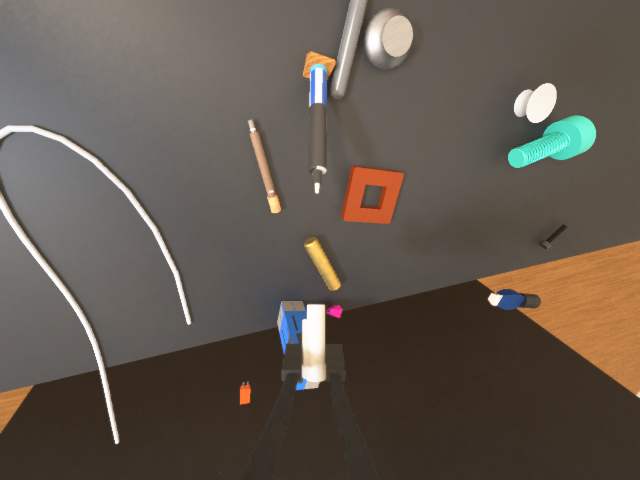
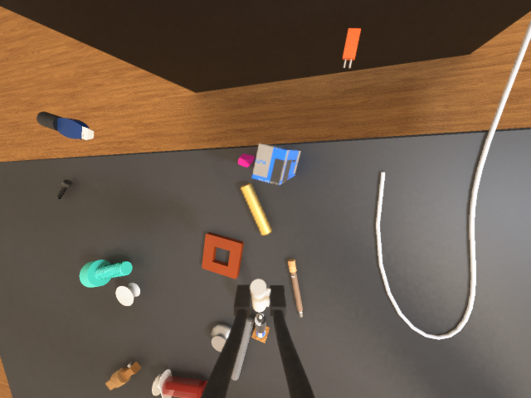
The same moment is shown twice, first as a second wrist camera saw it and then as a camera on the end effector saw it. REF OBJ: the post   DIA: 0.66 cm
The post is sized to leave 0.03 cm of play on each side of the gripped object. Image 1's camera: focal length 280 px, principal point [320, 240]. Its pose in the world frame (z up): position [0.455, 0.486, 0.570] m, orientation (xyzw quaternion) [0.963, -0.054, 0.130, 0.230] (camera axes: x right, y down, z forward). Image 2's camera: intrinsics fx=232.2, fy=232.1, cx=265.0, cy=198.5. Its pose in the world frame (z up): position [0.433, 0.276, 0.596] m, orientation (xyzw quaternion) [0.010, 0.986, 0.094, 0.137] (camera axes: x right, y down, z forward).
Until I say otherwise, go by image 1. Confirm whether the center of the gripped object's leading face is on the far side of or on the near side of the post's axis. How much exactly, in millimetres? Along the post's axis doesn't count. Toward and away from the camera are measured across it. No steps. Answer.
Near side, 6.9 mm
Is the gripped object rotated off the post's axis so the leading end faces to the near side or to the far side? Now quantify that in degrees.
Near side, 1°
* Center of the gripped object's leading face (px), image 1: [316, 304]
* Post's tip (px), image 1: [317, 192]
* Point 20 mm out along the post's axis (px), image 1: [316, 222]
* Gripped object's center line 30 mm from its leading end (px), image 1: [316, 362]
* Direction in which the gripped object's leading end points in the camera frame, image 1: [0.00, -0.97, 0.22]
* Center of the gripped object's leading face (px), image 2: [259, 304]
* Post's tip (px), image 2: [260, 316]
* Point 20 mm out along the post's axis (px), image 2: [260, 311]
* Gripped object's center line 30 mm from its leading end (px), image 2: [258, 291]
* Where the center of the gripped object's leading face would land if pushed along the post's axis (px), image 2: [260, 323]
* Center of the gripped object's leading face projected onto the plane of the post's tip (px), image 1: [317, 188]
